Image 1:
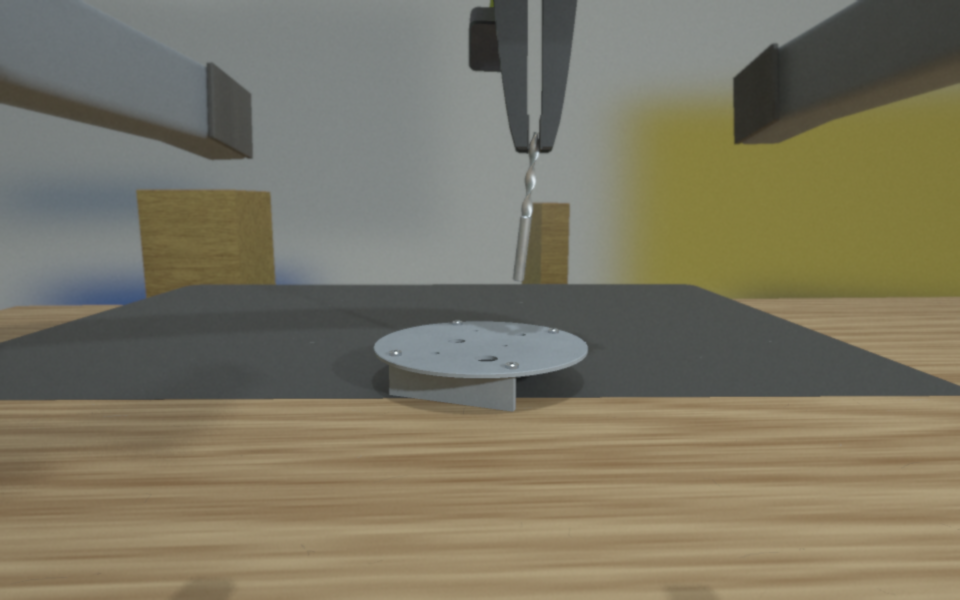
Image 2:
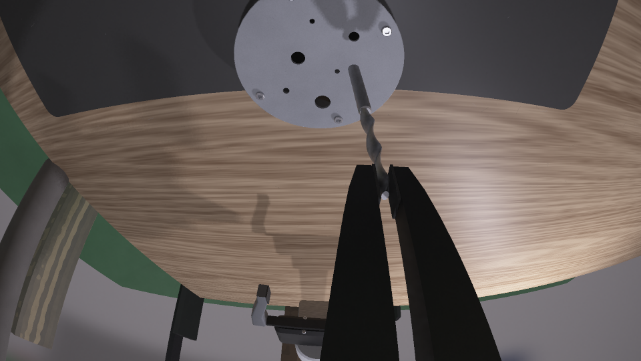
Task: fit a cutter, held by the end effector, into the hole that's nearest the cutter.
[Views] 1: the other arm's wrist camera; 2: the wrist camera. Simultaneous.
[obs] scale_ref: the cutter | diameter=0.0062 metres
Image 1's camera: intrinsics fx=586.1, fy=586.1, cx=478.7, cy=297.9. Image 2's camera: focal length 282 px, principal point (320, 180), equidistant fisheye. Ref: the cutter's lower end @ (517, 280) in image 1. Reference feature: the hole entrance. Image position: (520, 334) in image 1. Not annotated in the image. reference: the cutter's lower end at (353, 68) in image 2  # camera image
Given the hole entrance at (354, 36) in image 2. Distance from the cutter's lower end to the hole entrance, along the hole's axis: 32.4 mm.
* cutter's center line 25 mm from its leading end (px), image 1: (523, 236)
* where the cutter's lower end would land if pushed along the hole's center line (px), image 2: (350, 45)
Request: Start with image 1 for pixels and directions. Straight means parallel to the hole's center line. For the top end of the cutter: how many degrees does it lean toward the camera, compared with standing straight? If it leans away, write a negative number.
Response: +5°
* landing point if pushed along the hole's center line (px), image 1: (517, 337)
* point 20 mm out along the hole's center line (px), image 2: (356, 49)
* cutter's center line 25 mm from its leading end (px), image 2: (361, 96)
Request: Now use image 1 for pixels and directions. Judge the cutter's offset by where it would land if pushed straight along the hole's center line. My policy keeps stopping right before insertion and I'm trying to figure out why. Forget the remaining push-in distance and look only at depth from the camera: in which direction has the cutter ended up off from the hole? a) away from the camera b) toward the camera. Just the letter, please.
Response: b
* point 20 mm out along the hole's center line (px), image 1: (520, 300)
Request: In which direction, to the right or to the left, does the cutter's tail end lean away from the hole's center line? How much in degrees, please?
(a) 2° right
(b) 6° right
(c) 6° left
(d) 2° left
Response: b
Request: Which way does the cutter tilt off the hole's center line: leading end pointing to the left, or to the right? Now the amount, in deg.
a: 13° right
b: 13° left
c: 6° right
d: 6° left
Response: d
